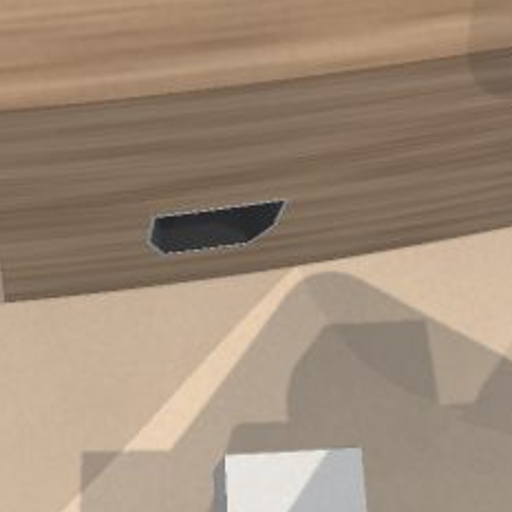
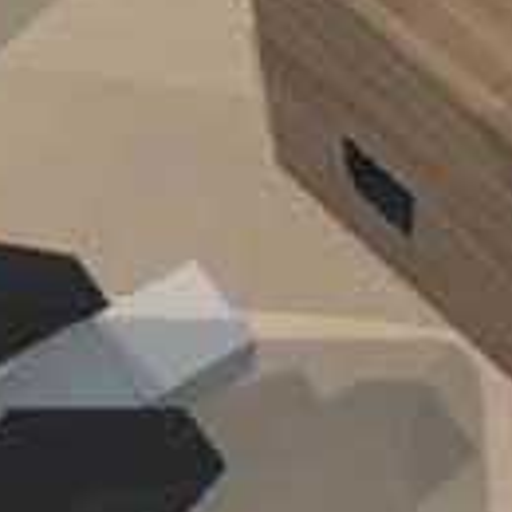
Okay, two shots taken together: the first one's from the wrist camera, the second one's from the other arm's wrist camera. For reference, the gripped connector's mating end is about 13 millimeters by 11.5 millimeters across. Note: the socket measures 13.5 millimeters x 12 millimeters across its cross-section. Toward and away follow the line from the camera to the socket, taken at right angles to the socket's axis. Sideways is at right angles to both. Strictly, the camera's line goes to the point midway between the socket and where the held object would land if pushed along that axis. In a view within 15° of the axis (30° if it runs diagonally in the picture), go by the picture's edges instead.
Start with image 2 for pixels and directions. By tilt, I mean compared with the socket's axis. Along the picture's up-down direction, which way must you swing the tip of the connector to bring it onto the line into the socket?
Upward
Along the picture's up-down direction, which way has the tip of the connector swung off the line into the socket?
Downward
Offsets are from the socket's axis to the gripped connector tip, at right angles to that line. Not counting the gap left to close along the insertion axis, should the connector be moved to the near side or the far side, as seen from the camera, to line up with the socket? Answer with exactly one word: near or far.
far
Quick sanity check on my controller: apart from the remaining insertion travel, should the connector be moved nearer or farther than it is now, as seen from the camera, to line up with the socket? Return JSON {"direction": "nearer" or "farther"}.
{"direction": "farther"}
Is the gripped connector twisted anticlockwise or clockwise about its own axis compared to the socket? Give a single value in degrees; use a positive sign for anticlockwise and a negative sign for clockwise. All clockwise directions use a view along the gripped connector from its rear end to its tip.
-2
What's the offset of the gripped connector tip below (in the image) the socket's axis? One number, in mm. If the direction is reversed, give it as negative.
1
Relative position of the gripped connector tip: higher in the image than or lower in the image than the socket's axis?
Lower
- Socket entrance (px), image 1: (213, 229)
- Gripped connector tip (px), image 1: (280, 462)
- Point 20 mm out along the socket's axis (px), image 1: (246, 410)
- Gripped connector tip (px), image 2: (227, 322)
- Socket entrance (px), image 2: (380, 190)
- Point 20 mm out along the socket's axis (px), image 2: (256, 285)
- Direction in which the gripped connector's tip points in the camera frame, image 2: [0.76, -0.43, 0.48]
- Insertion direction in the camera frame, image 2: [0.69, -0.54, 0.48]
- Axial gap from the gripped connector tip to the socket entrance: 26 mm
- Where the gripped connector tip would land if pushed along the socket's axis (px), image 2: (391, 194)
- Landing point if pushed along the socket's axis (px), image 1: (235, 222)
